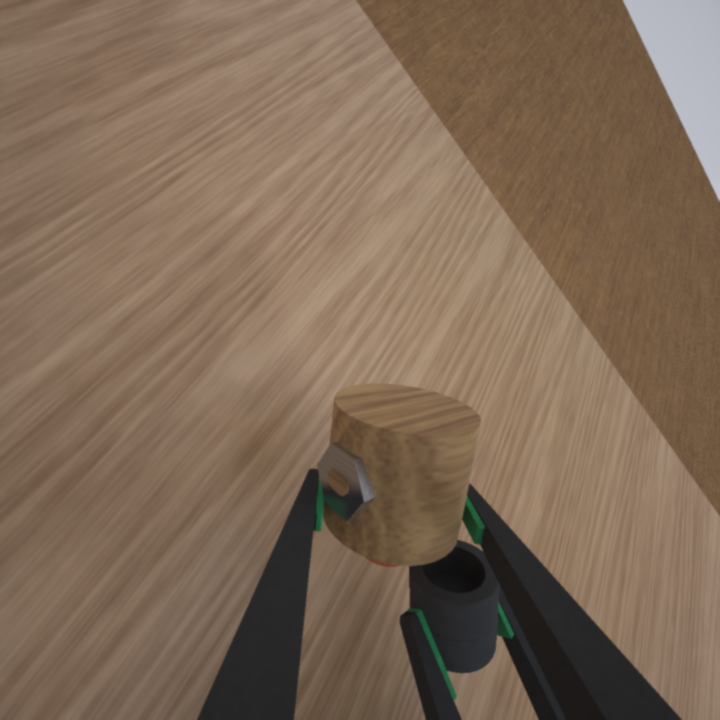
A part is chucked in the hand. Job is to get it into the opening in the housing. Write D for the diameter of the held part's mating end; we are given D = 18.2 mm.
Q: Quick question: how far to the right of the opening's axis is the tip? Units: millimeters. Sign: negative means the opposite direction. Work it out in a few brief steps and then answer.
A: Tip at (384, 545), opening at (452, 567)
Gap along the axis ≈ 7.3 mm
Pushed straight in, it lands at (385, 565)
Its miss has a component of 68.2 px left
Scale that way ≈ 3.26 px/mm
Offset = 68.2 / 3.26 = 20.9 mm
Answer: -20.9
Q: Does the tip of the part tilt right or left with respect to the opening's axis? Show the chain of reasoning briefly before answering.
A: Tip at (384, 545)
30 mm back along its center line: (397, 458)
If it were straight, that would be at (382, 457)
The difference has a component of 15.4 px right
At about 3.4 px/mm, that's 15.4 / 3.4 = 4.5 mm
Its back end leans asin(4.5 / 30) = 9° that way, so its tip points left
Answer: left
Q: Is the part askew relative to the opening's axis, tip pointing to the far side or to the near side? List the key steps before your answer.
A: If it were straight, the part would be seen about 51° from end-on
It's seen about 52° from end-on
Its back end leans 52 - 51 = 1° to the far side, so its tip points to the near side
Answer: near side
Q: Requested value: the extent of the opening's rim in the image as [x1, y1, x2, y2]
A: [421, 545, 485, 592]
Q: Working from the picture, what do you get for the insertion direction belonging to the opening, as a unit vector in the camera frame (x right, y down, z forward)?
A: [0.04, 0.98, 0.21]
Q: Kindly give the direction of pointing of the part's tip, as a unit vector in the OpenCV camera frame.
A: [-0.11, 0.97, 0.21]
